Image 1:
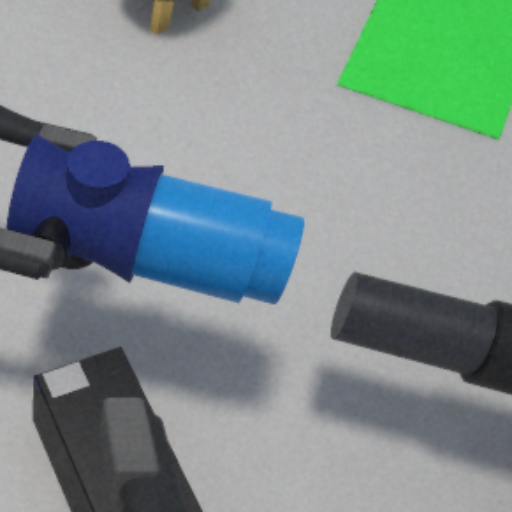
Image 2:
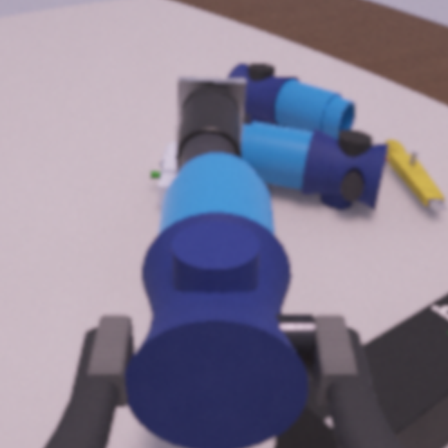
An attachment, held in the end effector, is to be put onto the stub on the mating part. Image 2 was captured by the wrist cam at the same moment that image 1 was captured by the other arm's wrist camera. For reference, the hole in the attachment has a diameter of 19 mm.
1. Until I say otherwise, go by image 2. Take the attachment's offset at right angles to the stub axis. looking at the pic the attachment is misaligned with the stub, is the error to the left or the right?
to the right
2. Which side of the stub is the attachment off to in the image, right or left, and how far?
Right, 2.5 mm
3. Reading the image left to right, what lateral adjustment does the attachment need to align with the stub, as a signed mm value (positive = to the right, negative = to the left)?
-2.5 mm
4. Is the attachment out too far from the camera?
No
